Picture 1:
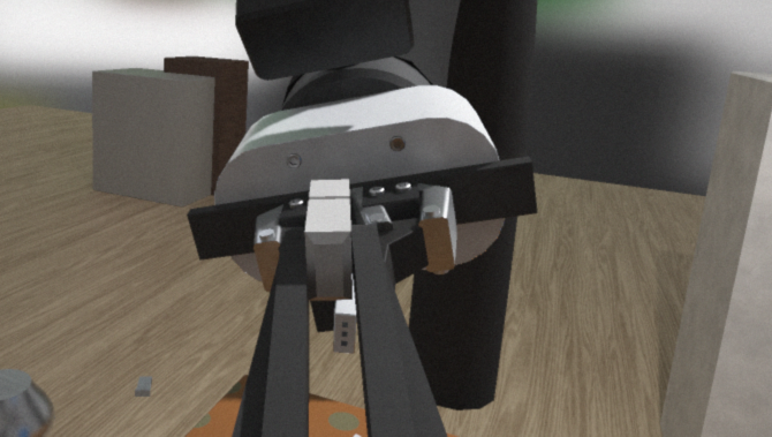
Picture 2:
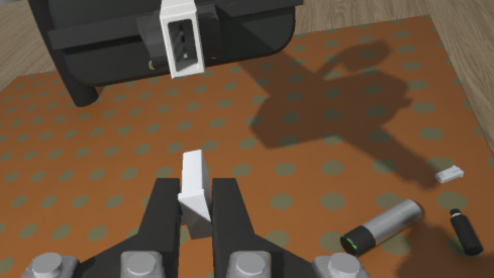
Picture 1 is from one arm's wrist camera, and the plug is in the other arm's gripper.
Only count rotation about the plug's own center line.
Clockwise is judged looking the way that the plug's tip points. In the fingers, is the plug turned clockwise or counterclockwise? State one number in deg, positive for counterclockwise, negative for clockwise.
+13

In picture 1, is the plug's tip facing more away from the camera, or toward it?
Toward

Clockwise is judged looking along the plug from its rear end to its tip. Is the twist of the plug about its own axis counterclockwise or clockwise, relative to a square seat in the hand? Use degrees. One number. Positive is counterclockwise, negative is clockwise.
+13

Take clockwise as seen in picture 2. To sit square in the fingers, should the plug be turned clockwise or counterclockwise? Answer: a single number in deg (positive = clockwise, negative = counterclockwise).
+13

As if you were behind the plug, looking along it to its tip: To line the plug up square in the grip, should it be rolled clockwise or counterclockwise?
Clockwise
